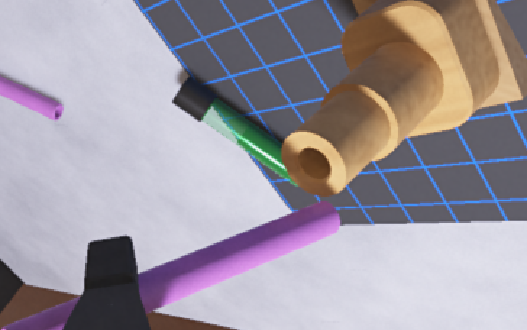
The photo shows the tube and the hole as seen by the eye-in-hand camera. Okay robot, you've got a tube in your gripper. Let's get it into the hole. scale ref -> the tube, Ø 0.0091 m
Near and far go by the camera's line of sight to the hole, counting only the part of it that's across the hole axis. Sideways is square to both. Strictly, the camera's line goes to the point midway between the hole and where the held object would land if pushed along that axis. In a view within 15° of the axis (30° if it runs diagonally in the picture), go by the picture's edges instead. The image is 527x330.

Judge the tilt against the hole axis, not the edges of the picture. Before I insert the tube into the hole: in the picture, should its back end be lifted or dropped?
Dropped

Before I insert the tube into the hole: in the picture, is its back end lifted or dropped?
Lifted

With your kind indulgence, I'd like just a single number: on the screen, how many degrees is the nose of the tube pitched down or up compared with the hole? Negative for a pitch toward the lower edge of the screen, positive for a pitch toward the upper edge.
-18°

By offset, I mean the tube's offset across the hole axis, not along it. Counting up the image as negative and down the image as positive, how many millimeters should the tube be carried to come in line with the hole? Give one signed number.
-12.2 mm

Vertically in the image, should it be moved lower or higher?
Higher

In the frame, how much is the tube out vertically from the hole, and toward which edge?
12.2 mm, toward the bottom edge
